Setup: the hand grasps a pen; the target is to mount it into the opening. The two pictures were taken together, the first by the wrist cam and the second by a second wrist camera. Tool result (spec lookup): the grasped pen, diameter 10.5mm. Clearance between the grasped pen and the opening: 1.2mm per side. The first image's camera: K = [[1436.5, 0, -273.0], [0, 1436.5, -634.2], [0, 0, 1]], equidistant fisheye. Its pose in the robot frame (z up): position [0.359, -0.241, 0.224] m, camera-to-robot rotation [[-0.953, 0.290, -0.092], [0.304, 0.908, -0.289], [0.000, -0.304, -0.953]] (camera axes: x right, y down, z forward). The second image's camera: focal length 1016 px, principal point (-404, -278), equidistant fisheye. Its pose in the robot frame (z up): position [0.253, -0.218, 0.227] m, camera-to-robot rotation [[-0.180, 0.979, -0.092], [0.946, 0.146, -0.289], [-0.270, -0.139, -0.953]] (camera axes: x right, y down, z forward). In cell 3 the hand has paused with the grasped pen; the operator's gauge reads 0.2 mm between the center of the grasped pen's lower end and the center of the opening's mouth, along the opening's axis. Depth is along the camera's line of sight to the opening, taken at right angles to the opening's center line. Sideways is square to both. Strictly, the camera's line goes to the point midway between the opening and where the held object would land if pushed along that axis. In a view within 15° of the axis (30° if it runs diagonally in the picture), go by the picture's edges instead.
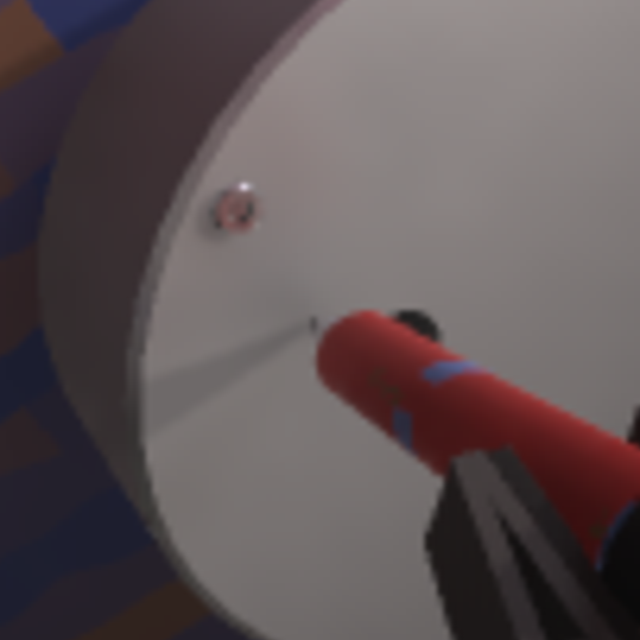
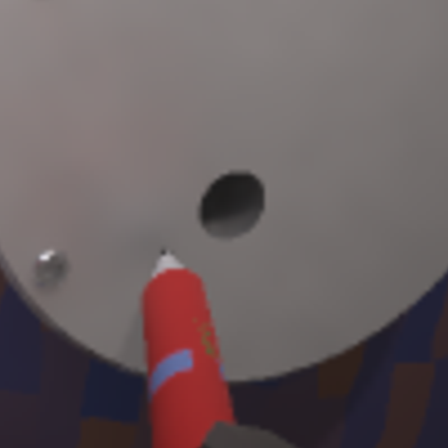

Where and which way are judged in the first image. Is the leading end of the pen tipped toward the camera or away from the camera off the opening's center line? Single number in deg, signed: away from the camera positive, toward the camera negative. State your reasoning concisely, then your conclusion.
If it were straight, the pen would be seen about 31° from end-on
It's seen about 21° from end-on
Its tail end leans 31 - 21 = 10° toward the camera, so its leading end points away from the camera
Answer: 10
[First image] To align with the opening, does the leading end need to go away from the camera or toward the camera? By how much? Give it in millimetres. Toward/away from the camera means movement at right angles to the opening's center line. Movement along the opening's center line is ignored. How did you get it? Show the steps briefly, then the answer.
The first image: leading end at (313, 323), opening at (397, 355)
The second image: leading end at (164, 251), opening at (232, 206)
Let g be the gap along the axis, d the offset away from the first image's camera, and s the offset downward in the first image
s ≈ 3.1 mm
In the first image it looks -11.5 mm out along the axis: 0.56 g + 0.83 d - 0.01 s = -11.5
In the second image it looks 13.8 mm across the axis (down is positive): -0.88 d + 0.47 s = 13.8
Solving: g = 0.3 mm, d = -14.0 mm
Answer: Away, 14.0 mm
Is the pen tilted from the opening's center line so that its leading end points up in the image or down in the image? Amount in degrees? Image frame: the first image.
Down, 2 degrees
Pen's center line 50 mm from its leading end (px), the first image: (455, 417)
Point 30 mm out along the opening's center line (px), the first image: (508, 435)
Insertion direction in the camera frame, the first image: [0.00, 0.30, 0.95]
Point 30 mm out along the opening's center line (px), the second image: (292, 265)
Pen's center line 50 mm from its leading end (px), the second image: (188, 393)
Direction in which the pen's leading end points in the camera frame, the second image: [0.44, 0.10, 0.89]
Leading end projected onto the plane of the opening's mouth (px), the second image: (164, 251)
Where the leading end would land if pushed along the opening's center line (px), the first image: (313, 322)
